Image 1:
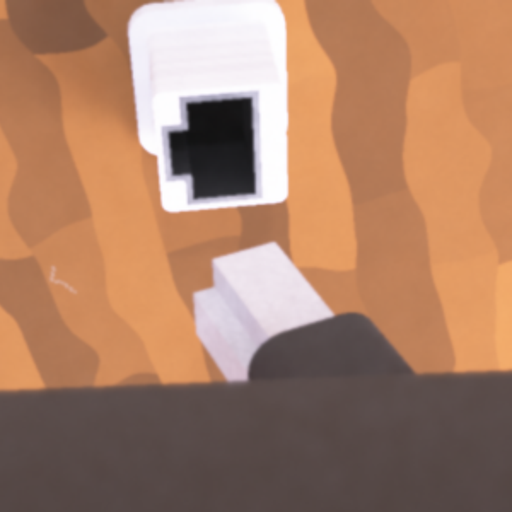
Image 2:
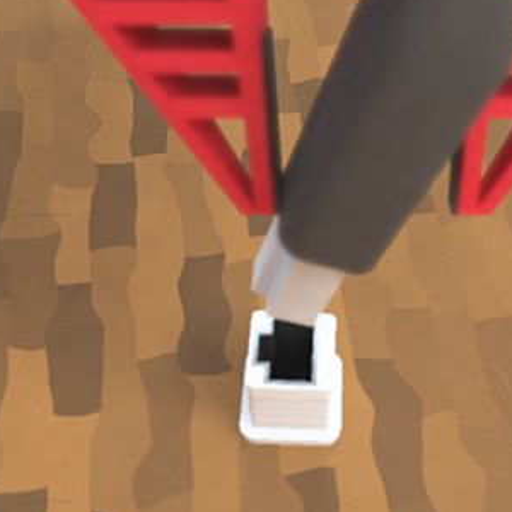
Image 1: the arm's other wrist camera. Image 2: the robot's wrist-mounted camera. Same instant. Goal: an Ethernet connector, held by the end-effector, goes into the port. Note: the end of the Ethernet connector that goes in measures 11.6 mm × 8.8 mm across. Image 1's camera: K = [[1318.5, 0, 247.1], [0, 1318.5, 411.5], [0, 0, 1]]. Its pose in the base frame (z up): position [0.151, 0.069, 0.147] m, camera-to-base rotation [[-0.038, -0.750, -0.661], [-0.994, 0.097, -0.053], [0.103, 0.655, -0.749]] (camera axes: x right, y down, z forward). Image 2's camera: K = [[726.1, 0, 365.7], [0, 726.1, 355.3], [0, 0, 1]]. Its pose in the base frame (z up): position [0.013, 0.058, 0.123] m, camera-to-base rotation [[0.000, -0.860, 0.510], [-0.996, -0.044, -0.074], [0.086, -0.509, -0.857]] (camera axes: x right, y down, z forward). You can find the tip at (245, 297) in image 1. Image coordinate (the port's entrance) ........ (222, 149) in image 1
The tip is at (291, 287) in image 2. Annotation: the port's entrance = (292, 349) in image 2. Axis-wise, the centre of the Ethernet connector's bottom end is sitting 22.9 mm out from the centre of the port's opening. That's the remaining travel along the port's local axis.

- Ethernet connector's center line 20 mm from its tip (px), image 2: (342, 194)
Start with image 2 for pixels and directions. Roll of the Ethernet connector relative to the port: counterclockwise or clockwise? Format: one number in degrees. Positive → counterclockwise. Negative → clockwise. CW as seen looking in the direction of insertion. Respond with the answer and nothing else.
0
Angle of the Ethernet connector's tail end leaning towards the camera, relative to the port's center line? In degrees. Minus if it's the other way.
1
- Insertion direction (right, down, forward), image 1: [-0.10, -0.65, 0.75]
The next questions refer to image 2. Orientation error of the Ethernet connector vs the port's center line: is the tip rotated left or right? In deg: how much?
18 degrees left
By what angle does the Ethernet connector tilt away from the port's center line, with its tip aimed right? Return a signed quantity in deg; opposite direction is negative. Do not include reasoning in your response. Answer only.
-18
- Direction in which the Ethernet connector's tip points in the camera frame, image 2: [-0.38, 0.47, 0.80]
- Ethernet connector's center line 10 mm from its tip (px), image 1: (287, 354)
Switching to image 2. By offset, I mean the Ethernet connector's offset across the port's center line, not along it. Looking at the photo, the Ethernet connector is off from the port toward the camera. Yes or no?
Yes
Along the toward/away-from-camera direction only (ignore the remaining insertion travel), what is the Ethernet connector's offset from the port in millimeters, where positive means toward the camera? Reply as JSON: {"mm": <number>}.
{"mm": 3.7}
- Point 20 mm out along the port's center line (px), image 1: (239, 250)
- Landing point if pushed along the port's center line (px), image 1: (224, 178)
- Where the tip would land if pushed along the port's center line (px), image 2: (291, 368)
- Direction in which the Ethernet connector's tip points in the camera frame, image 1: [-0.40, -0.60, 0.69]
